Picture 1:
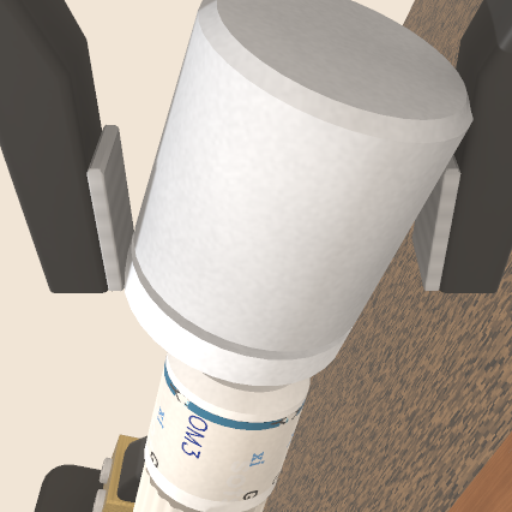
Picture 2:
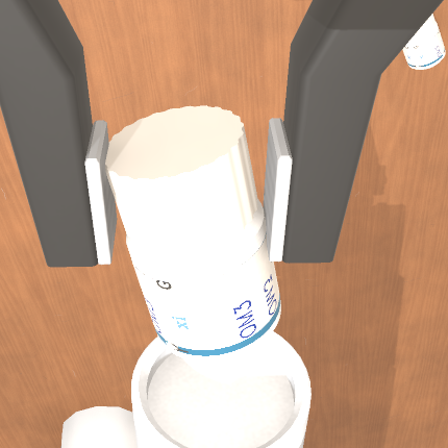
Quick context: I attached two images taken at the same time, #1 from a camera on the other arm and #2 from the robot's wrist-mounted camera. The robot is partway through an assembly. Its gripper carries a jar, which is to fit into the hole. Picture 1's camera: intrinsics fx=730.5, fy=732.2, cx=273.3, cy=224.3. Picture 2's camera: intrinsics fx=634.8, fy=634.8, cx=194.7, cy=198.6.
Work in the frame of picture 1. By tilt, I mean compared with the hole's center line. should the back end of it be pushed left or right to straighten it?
left

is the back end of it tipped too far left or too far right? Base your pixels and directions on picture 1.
right

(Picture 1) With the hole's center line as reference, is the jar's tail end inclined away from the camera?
no

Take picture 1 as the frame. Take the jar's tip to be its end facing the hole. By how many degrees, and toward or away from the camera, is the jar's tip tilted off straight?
10.2 degrees, away from the camera.
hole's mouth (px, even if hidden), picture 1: [237, 294]
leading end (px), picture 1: [243, 352]
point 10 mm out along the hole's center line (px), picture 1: [215, 344]
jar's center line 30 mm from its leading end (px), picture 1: [198, 505]
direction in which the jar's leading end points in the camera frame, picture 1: [0.25, -0.87, -0.42]
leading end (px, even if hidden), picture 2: [220, 321]
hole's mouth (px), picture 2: [220, 381]
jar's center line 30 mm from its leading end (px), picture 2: [178, 165]
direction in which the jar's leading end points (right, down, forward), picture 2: [0.21, 0.82, 0.54]
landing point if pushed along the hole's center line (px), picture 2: [219, 361]
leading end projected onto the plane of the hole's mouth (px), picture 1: [266, 302]
